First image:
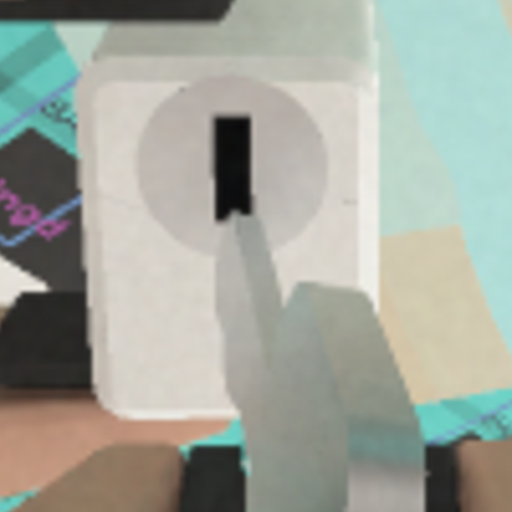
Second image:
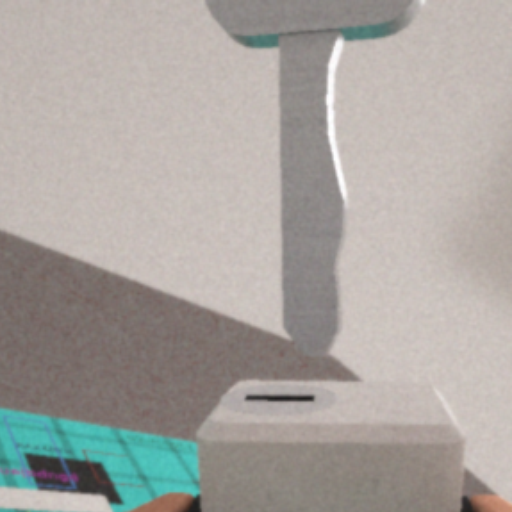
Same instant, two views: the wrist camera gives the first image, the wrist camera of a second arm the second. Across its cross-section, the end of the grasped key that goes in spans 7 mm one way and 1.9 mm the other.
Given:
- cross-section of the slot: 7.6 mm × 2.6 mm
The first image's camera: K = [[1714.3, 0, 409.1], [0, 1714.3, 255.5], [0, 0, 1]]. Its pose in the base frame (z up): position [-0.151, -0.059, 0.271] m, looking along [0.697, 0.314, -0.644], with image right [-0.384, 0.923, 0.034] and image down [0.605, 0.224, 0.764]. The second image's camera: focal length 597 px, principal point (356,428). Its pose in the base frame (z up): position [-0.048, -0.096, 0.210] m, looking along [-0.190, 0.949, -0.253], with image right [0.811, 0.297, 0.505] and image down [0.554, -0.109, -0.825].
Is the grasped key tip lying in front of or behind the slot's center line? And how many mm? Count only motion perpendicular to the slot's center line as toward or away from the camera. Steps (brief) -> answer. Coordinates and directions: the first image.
The first image: tip at (232,249), slot at (232,168)
The second image: tip at (316,355), slot at (279,398)
Let g be the gap along the axis, d the offset away from the first image's camera, and s the offset to the right in the first image
s ≈ 1.0 mm
In the first image it looks 5.2 mm out along the axis: 0.31 g + 0.95 d - 0.01 s = 5.2
In the second image it looks 4.5 mm out along the axis: 0.97 g - 0.08 d + 0.25 s = 4.5
Solving: g = 4.7 mm, d = 3.9 mm
So: 3.9 mm behind
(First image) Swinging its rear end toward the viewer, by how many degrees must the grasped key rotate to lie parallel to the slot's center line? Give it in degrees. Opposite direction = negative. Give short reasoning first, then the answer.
If it were straight, the grasped key would be seen about 21° from end-on
It's seen about 20° from end-on
Its rear end leans 21 - 20 = 1° toward the viewer, so its tip points away from the viewer
So: -1
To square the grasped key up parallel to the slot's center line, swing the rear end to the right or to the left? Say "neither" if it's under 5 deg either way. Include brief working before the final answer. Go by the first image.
Tip at (232,249)
30 mm back along its center line: (275,453)
If it were straight, that would be at (195,459)
The difference has a component of 77.7 px to the right
At about 20.33 px/mm, that's 77.7 / 20.33 = 3.8 mm
Its rear end leans asin(3.8 / 30) = 7° that way, so its tip points to the left
So: Left
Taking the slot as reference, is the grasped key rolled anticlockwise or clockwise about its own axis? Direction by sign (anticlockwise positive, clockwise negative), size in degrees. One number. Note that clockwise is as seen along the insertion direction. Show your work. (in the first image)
Across its tip, its midline runs from (218,247) to (246,251)
Matched to the slot, that would run from (218,250) to (246,248)
So it's rolled about 13° clockwise
So: -13
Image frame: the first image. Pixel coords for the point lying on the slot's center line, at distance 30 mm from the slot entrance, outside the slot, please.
(196,345)
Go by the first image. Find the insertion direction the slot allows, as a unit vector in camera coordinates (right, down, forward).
[-0.04, -0.35, 0.94]
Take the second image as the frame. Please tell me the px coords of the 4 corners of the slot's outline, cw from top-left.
(247,395), (315,395), (313,401), (243,401)
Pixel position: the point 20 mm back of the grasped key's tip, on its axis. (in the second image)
(315,160)
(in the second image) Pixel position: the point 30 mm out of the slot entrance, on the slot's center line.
(272,94)
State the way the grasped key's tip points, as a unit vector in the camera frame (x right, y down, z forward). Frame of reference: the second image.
[-0.01, 0.98, 0.18]
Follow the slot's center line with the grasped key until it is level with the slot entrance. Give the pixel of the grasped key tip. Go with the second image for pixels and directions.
(316,398)
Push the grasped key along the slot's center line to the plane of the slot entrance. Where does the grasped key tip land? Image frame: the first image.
(236,225)
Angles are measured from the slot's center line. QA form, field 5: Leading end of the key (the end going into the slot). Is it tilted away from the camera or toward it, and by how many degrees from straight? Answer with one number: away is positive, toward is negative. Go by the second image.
-8°
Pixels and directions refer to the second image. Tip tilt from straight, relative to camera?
8° toward the camera.
